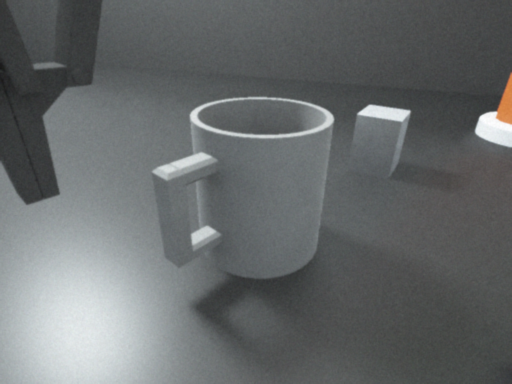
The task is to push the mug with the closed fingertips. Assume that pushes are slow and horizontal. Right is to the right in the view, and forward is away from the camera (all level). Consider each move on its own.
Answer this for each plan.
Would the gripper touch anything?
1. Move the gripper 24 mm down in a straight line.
No.
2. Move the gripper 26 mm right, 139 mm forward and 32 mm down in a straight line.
No.
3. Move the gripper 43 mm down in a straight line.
No.
